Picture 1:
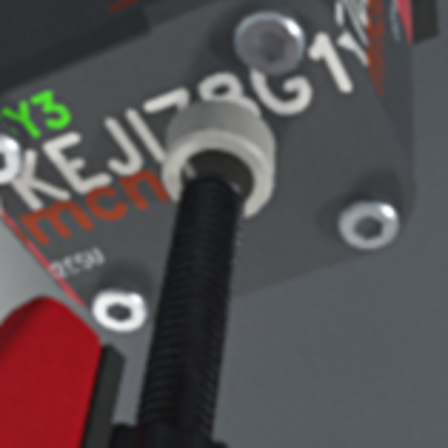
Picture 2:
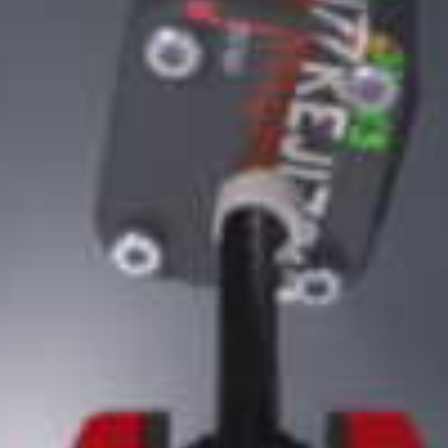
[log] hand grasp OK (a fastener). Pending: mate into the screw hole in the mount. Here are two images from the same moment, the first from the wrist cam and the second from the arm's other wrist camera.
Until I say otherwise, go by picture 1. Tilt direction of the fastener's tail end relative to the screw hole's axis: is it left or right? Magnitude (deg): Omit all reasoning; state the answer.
2.5 degrees left

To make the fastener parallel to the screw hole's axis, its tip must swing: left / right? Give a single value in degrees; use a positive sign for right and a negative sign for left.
-2.5

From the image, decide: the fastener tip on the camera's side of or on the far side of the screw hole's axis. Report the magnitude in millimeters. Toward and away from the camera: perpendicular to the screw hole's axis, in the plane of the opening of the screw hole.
2 mm to the far side

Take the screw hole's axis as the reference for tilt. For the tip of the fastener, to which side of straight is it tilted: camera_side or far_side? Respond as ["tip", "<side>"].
["tip", "far_side"]

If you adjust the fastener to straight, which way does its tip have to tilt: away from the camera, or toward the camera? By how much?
Toward the camera, 3.0 degrees
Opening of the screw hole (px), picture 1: [217, 180]
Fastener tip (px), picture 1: [212, 199]
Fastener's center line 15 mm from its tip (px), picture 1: [192, 314]
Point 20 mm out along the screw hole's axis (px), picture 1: [200, 349]
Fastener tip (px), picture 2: [247, 224]
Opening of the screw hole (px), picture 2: [259, 233]
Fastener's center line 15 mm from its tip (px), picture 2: [247, 327]
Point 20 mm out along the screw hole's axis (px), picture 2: [246, 373]
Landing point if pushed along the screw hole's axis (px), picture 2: [248, 222]
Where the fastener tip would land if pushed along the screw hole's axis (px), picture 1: [213, 197]

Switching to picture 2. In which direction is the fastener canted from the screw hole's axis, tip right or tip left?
Left

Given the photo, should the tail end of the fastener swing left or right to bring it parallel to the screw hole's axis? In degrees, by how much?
3.9 degrees left
